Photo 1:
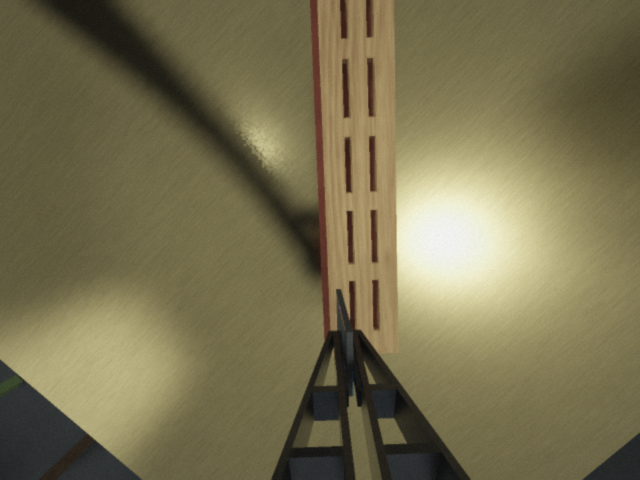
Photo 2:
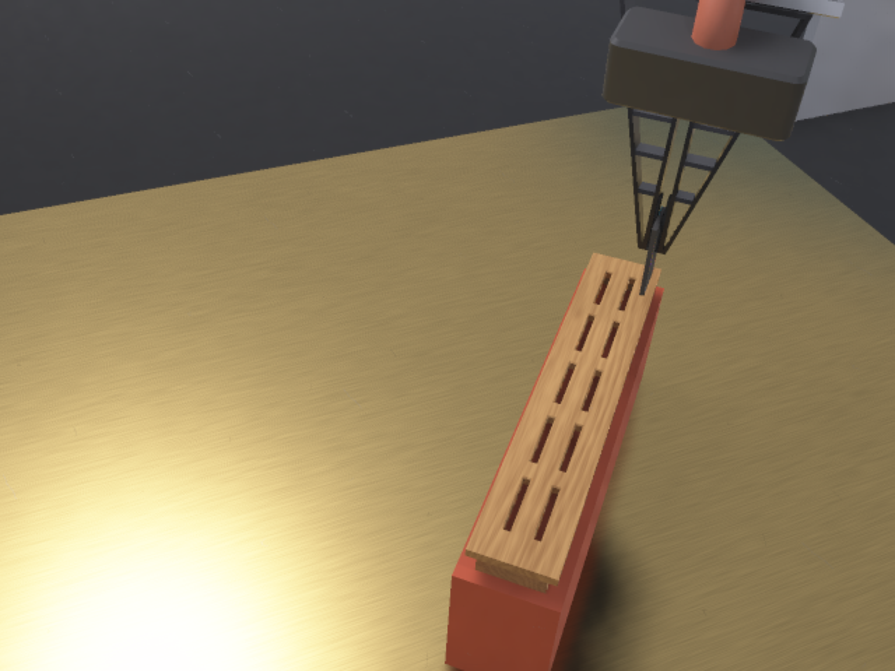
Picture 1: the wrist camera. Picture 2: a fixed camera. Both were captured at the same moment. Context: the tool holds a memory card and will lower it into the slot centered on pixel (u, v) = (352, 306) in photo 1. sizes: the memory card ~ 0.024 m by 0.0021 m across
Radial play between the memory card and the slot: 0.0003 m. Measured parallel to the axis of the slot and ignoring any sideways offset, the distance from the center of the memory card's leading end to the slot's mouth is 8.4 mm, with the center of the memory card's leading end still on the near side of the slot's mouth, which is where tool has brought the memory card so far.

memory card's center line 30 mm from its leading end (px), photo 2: [658, 222]
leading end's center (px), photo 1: [339, 313]
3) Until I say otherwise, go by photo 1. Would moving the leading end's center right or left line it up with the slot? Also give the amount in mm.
right, 7 mm
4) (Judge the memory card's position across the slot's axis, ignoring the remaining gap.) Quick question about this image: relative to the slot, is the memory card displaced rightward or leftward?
It's displaced leftward.
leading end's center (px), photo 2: [646, 283]
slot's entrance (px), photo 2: [627, 293]
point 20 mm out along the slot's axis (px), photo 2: [635, 258]
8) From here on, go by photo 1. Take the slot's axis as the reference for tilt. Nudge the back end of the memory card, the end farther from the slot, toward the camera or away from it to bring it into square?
Toward the camera
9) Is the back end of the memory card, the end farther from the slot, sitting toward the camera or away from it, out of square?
Away from it
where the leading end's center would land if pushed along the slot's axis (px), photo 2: [642, 297]
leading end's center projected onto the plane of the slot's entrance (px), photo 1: [337, 307]
